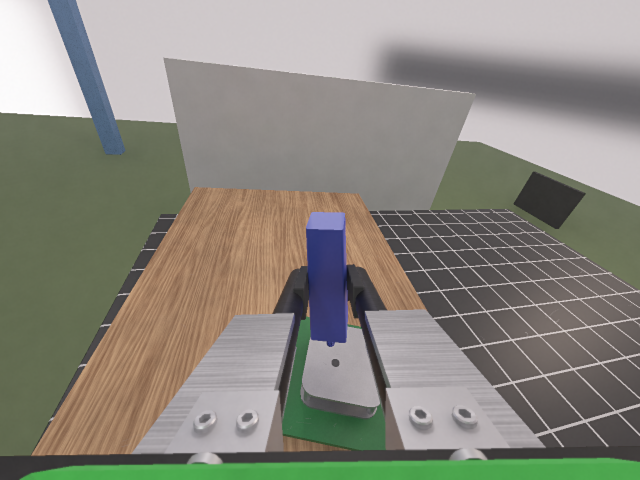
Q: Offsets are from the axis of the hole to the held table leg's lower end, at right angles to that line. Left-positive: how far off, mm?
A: 6.8 mm

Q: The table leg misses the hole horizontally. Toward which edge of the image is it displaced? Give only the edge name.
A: left

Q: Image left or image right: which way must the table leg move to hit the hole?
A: Image right

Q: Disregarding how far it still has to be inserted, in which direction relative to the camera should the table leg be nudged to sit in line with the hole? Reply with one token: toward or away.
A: away

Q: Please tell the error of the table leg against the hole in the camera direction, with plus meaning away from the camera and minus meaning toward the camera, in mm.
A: -1.9 mm

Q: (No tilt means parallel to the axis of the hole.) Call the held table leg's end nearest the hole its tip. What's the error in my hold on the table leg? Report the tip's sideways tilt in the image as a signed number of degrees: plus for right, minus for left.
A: 9.1°
